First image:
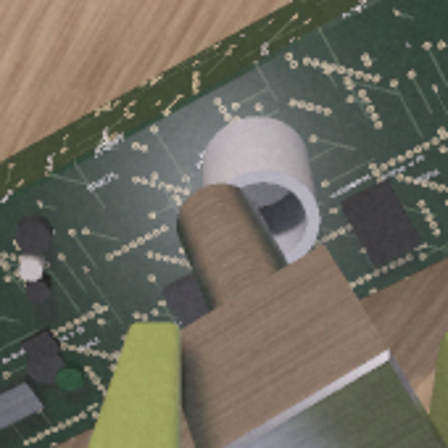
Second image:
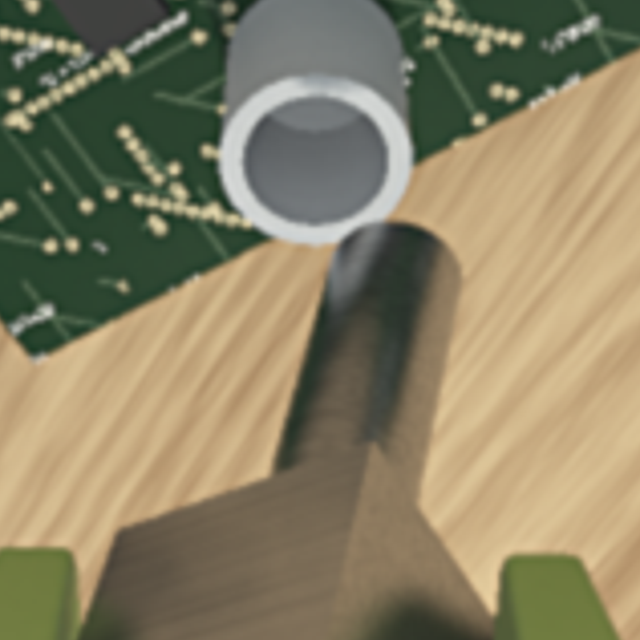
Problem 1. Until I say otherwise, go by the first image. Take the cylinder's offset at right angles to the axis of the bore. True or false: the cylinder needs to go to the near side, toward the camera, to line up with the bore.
False

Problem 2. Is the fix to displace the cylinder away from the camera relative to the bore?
Yes

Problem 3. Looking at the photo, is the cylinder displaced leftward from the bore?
Yes

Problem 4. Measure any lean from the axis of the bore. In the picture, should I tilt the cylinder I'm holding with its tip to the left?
No

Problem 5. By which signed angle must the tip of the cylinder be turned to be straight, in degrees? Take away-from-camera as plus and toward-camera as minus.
-2°
